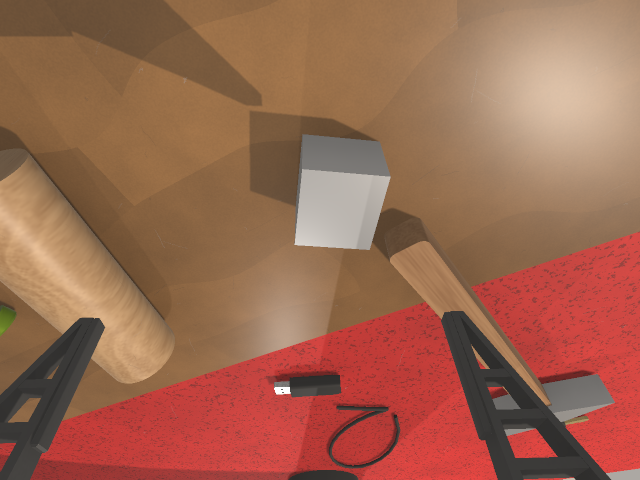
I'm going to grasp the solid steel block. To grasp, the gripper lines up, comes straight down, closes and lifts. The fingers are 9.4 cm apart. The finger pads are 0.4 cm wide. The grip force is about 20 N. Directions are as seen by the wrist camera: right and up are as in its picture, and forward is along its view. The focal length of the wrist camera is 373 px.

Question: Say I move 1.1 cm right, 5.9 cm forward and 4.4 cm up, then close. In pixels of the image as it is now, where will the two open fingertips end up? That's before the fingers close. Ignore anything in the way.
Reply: (208, 189) and (423, 188)

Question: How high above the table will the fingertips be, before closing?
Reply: 0.6 cm

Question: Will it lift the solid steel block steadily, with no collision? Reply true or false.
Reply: true
